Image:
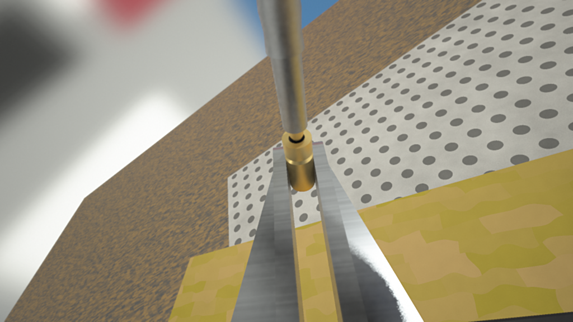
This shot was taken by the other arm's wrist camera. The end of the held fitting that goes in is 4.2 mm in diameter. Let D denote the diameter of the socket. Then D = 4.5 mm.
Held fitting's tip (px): (296, 137)
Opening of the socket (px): (296, 137)
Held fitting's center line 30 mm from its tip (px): (283, 36)
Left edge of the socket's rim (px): (289, 138)
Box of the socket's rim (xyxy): [289, 132, 304, 143]
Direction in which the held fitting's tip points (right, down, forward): [0.12, 0.64, 0.76]
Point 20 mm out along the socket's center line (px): (288, 78)
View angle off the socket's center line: 46°
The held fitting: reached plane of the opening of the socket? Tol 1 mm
Yes
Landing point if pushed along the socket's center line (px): (296, 137)
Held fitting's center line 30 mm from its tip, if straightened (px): (283, 36)
